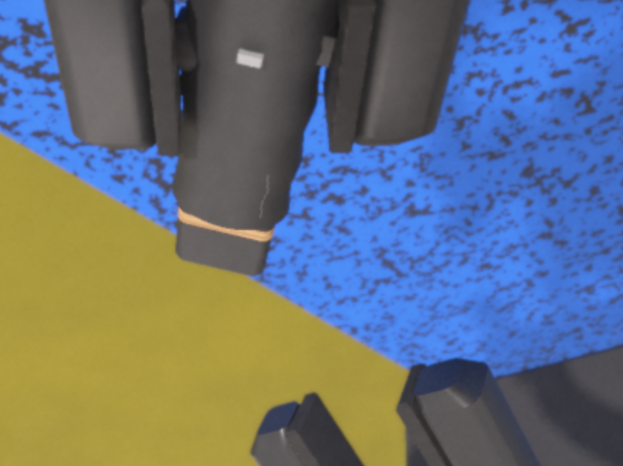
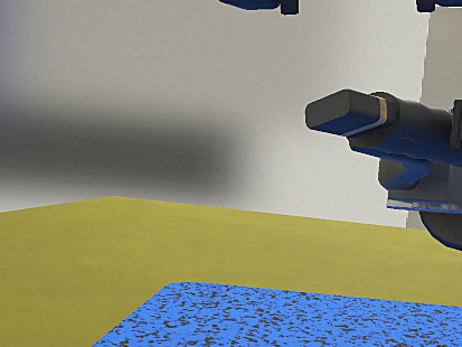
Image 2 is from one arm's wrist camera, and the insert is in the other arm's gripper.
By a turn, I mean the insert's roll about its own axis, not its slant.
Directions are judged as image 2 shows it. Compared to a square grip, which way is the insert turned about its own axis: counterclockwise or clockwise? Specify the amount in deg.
Counterclockwise, 12°

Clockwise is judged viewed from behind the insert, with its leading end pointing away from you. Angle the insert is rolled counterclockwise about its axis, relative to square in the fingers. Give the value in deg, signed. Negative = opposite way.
-12

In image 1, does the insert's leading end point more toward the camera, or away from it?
Away

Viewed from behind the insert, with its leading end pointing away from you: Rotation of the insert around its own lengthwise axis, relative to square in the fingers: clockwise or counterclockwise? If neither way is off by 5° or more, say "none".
Clockwise
